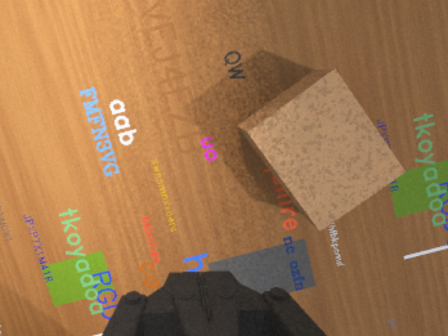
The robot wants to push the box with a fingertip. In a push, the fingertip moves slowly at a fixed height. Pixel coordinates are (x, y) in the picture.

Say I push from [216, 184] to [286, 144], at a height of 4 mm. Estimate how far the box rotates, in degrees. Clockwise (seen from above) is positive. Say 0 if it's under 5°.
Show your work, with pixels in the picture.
In the picture, it goes mostly right.
The center of mass is at [316, 147]. Projected to the push's height, it's at [310, 144].
The push's line passes above the center of mass.
Pushing right, above the center of mass, turns it clockwise.
Answer: 8
